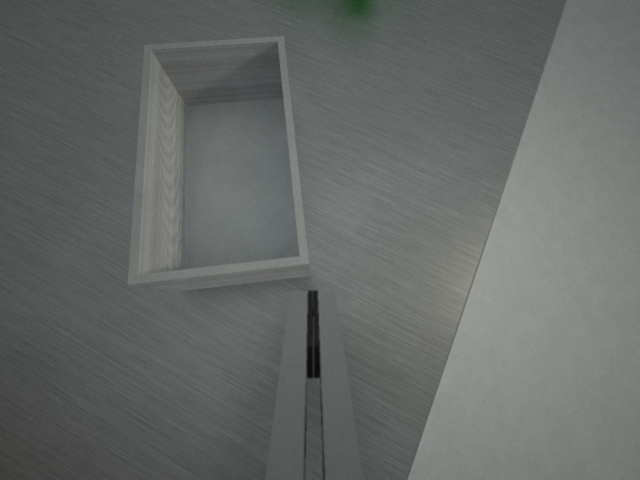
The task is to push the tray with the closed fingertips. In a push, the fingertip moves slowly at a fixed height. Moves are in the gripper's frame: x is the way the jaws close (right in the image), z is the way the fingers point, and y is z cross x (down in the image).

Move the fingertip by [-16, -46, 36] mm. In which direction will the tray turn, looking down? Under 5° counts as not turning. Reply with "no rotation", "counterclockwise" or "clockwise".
counterclockwise

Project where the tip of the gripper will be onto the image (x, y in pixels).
[282, 188]

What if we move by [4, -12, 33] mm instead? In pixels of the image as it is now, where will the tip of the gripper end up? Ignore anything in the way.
[319, 249]
